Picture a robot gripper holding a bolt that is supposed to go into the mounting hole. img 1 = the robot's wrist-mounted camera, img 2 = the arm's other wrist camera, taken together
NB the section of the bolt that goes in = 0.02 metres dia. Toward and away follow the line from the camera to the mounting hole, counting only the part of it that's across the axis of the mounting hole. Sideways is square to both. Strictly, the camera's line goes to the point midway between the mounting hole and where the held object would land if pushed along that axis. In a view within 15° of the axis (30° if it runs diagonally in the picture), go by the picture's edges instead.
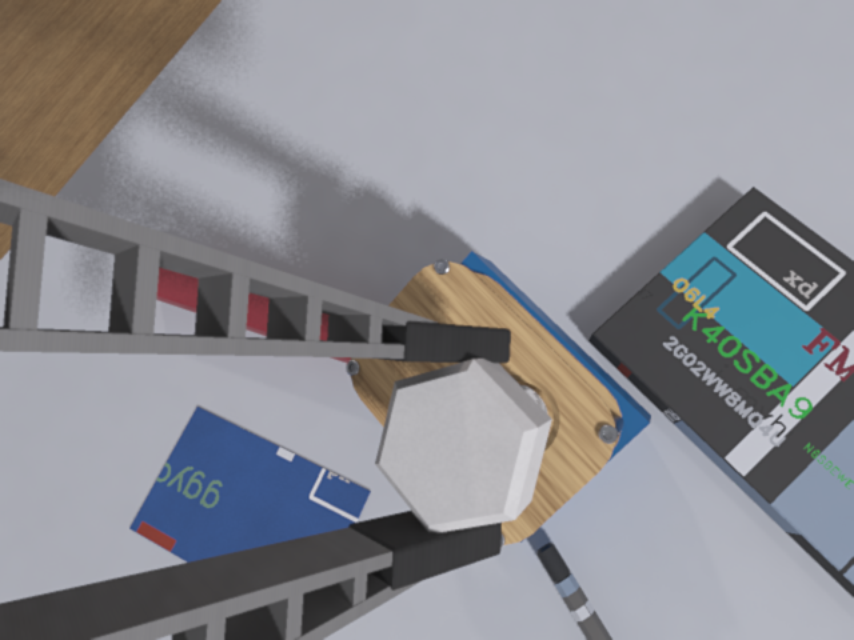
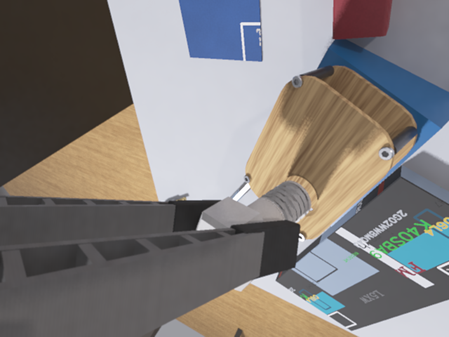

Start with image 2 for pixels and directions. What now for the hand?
It's lined up and straight, so slide it straight in.
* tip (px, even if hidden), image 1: (515, 417)
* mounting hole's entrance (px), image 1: (517, 416)
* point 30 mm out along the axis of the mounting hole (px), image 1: (485, 430)
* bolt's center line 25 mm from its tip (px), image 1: (488, 429)
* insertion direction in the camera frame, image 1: [0.37, 0.07, 0.93]
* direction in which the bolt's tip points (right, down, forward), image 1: [0.37, 0.06, 0.93]
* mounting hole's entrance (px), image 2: (298, 195)
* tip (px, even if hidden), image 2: (295, 197)
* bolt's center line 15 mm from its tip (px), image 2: (276, 211)
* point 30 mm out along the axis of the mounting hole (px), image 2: (259, 224)
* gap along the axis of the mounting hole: 2.6 mm
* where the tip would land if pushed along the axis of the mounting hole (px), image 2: (298, 195)
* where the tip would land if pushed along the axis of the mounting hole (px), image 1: (517, 416)
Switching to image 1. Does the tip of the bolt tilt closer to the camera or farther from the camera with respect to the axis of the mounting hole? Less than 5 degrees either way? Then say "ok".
ok
